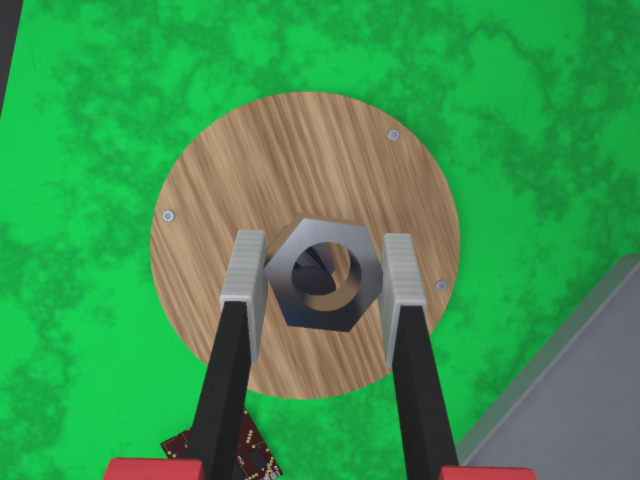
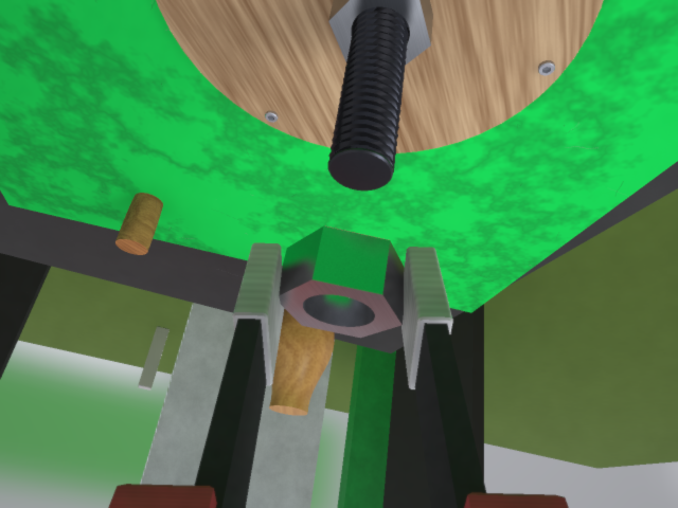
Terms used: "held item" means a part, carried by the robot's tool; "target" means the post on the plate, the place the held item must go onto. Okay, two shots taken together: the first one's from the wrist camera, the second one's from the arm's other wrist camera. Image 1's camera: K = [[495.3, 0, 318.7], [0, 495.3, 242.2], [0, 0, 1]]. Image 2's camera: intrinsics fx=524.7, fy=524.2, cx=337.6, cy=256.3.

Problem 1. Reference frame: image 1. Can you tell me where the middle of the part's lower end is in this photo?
(319, 264)

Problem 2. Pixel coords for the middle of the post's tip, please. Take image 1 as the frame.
(310, 291)

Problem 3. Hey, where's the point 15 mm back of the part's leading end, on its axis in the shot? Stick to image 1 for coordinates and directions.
(325, 275)

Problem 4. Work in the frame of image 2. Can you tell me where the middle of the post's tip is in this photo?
(360, 172)

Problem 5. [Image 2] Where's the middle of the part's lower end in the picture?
(347, 260)

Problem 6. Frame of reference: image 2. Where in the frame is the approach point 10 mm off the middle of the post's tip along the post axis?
(356, 200)

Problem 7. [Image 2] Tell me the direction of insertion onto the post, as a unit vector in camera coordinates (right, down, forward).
[0.13, -0.87, 0.47]

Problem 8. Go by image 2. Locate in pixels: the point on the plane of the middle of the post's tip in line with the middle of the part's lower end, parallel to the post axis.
(356, 199)

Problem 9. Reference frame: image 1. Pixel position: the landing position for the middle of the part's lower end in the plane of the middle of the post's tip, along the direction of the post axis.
(312, 254)

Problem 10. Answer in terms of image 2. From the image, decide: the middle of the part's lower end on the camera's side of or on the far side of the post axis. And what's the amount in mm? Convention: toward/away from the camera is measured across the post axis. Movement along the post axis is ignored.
far side, 14.0 mm

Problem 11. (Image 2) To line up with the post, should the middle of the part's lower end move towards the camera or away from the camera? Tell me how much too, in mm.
towards, 14.0 mm

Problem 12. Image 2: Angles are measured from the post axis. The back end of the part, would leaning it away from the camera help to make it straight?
Yes

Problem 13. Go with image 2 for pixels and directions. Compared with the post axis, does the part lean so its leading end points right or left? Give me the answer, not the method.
right

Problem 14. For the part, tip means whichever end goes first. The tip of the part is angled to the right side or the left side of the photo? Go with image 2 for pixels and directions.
It is angled to the right side.
